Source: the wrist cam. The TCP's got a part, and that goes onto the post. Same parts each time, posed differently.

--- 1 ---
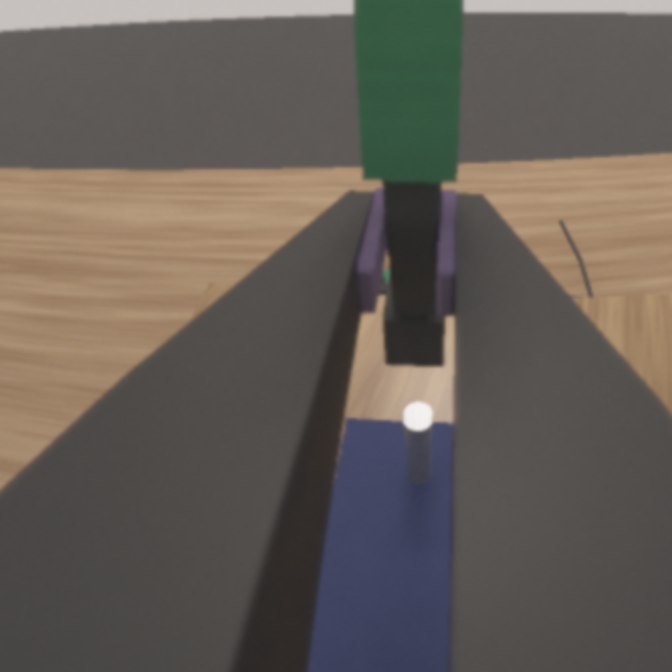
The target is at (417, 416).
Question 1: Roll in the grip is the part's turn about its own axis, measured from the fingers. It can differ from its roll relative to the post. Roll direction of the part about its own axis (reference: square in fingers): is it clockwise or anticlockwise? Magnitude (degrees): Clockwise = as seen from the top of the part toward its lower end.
0°
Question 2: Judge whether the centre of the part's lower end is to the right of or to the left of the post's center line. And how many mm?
0.0 mm
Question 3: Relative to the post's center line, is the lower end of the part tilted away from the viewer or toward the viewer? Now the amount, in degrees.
0°
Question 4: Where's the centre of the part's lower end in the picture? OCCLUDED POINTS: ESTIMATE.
(416, 344)

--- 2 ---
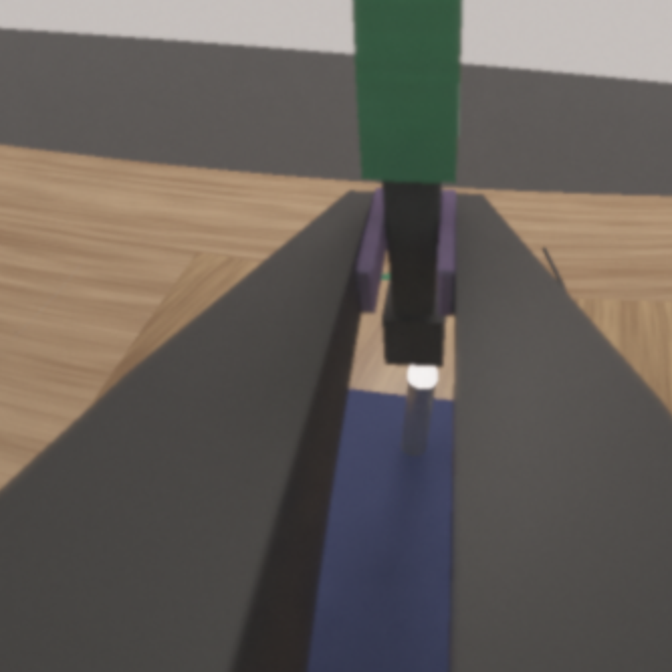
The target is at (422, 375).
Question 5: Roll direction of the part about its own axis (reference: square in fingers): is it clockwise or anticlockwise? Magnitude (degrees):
1° clockwise
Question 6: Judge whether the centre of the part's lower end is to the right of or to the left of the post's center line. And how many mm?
2.0 mm left
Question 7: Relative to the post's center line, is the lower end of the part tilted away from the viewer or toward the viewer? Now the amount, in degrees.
5° away
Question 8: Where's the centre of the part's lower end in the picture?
(416, 344)

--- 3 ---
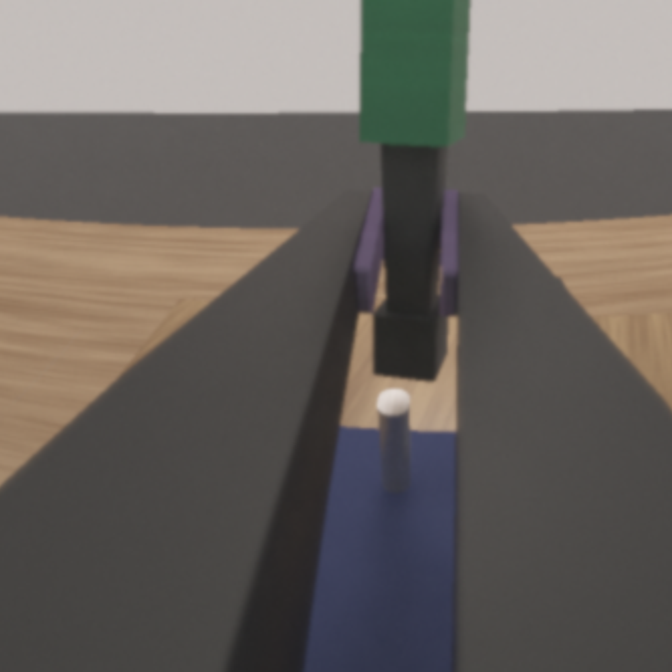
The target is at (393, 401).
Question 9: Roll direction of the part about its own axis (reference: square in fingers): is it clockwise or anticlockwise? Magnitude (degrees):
9° clockwise
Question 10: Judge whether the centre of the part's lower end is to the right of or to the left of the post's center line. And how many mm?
3.3 mm right
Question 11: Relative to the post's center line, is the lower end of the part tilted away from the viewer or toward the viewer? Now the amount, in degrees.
9° toward
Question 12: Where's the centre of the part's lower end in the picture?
(411, 364)

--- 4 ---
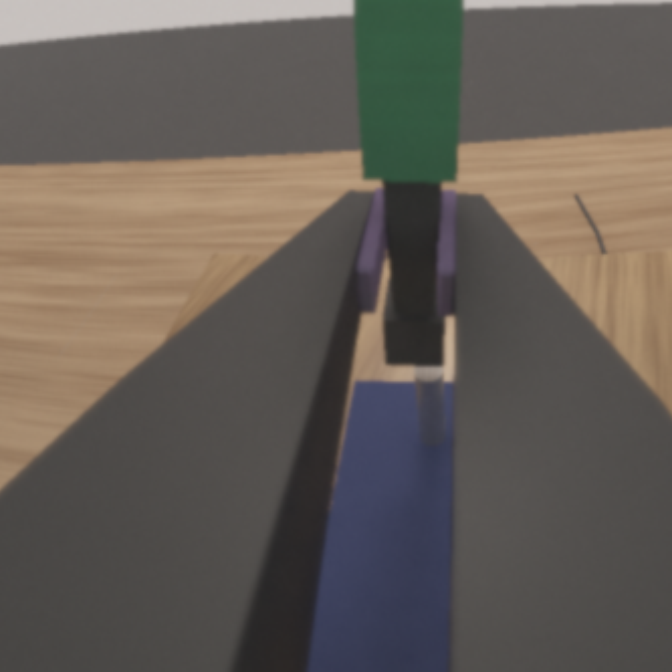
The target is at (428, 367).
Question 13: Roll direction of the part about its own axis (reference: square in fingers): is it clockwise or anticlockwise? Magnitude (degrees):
0°
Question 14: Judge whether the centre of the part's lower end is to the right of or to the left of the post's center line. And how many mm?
2.0 mm left
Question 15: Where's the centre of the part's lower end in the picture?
(416, 344)

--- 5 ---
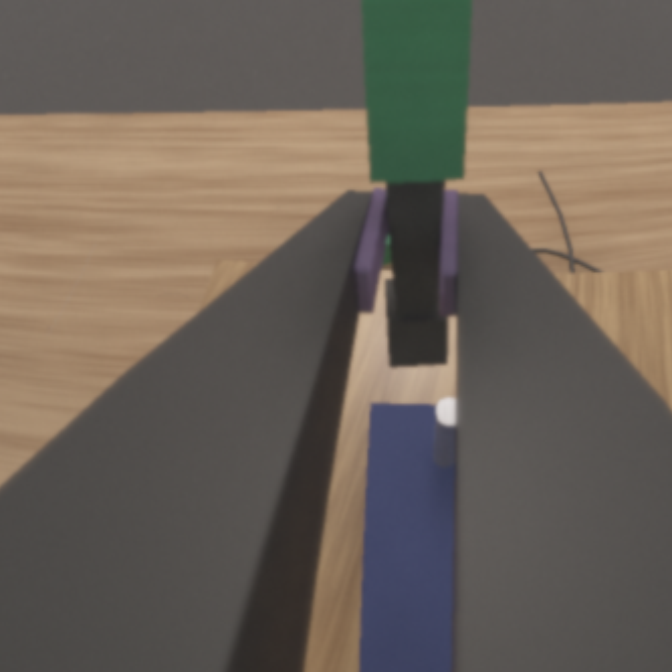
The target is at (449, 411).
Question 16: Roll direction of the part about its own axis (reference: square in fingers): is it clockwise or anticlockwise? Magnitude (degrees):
7° anticlockwise
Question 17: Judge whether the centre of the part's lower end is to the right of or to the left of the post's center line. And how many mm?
8.1 mm left
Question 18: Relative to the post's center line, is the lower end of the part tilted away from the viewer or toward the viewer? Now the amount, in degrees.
7° toward
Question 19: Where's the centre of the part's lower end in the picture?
(416, 344)

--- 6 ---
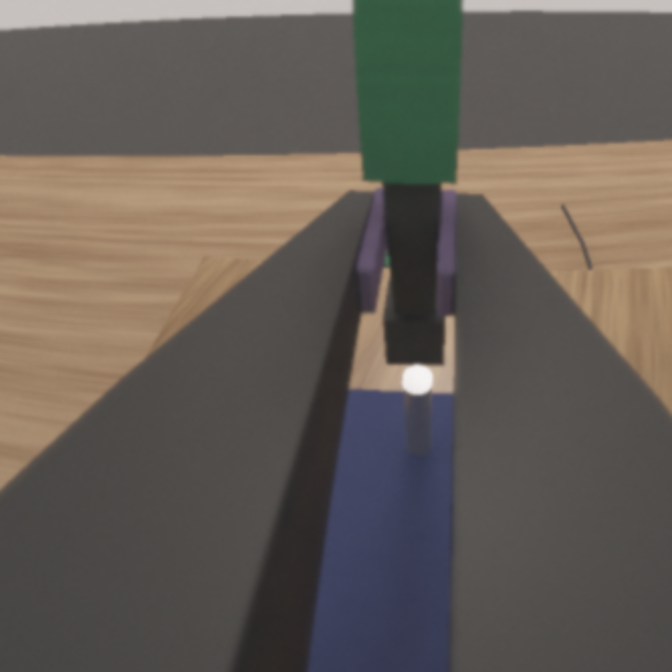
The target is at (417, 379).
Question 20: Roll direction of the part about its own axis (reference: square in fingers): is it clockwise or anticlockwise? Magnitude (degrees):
0°
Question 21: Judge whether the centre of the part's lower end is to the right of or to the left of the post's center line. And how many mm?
0.0 mm
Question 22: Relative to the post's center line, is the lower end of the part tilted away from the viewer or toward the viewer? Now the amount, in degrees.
1° away
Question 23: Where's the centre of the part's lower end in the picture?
(416, 343)

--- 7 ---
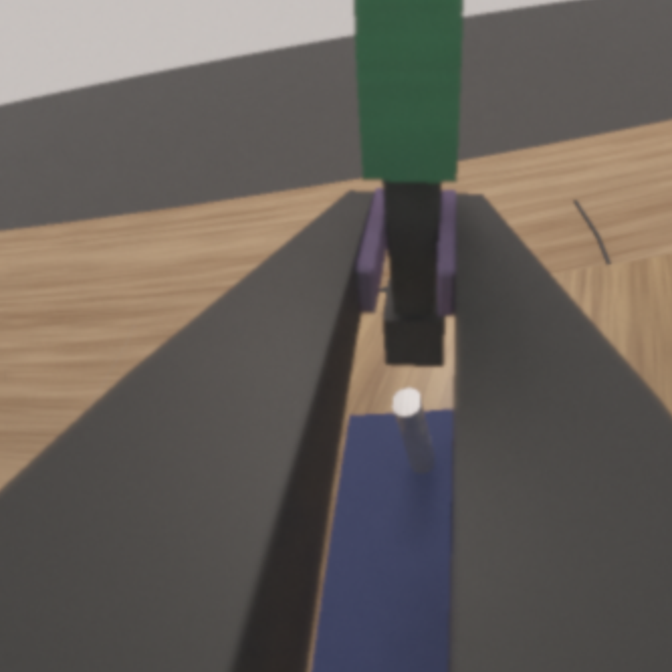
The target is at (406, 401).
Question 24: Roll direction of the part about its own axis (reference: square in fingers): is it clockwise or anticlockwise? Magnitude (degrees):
0°
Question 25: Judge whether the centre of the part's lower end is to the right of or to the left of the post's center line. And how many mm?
4.6 mm right
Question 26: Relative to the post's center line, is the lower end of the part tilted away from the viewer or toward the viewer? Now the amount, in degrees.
2° away
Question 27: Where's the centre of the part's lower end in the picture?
(416, 344)

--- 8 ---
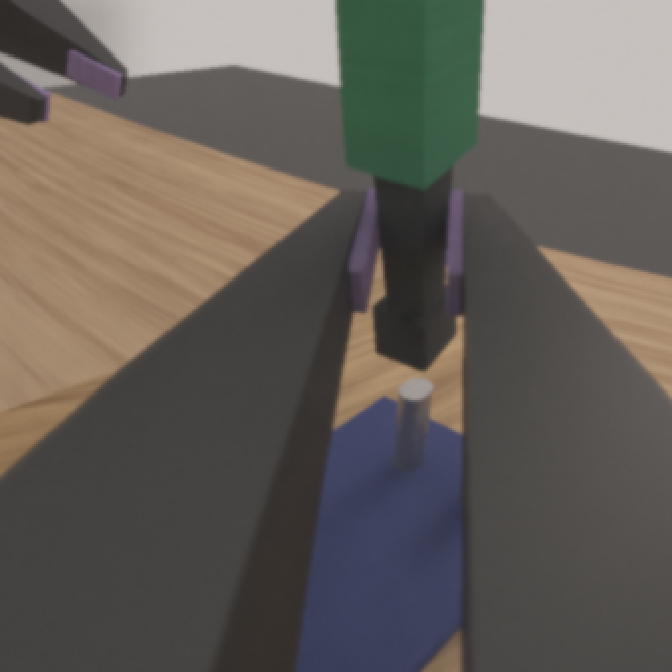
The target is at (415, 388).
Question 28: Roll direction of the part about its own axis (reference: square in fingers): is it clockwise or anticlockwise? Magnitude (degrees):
27° clockwise
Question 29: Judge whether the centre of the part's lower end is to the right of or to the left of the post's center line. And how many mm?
0.7 mm left
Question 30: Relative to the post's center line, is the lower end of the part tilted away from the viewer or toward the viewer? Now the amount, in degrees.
10° away
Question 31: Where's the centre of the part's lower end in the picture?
(416, 344)
